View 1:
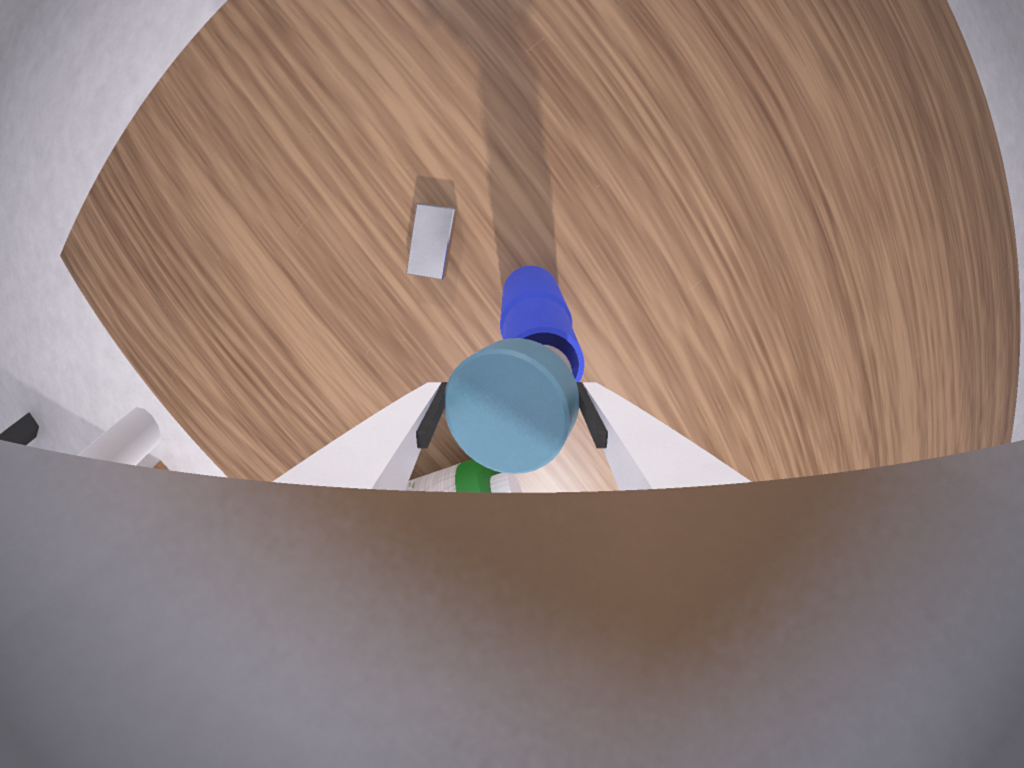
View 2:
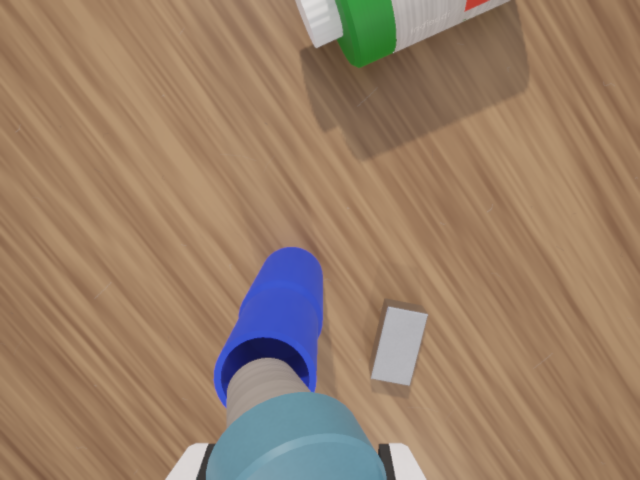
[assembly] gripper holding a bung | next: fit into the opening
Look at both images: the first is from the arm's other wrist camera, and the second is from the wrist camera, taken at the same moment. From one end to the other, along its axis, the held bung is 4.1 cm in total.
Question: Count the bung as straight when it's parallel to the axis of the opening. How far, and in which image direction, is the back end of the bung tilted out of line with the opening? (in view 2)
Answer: 20.4° to the right
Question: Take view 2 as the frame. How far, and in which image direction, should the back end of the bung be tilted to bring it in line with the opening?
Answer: 20.4° to the left
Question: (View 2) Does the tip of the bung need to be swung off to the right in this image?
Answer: Yes.
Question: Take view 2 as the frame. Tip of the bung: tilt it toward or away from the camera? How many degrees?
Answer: Away, 1.6°
